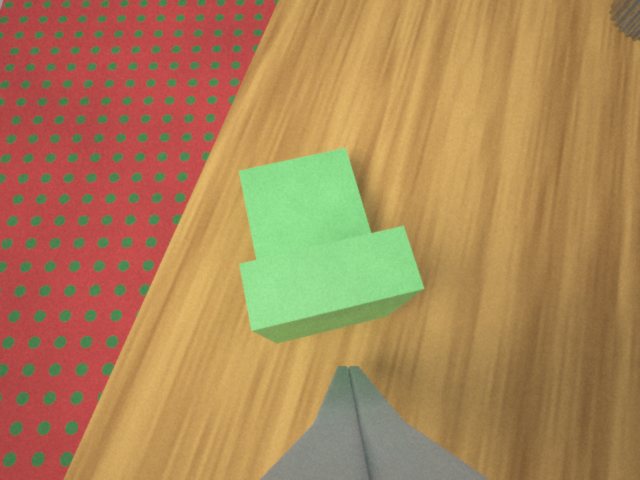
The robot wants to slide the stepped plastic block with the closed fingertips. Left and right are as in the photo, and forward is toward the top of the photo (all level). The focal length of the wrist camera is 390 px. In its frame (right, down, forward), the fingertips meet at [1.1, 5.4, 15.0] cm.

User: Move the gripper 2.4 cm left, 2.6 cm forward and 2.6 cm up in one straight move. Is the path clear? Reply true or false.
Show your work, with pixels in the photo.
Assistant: Path of the gripper's tip: [348, 380] to [279, 302]
Height above the table: 2.0 cm to 4.7 cm
After 2.2 cm, a finger hits the stepped plastic block at [305, 328].
Answer: false

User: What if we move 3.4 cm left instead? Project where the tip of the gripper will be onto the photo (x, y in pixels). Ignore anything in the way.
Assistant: [260, 380]

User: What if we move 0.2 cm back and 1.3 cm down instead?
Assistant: [346, 384]

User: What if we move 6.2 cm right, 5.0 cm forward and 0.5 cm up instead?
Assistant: [496, 251]

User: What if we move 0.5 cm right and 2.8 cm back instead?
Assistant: [364, 464]
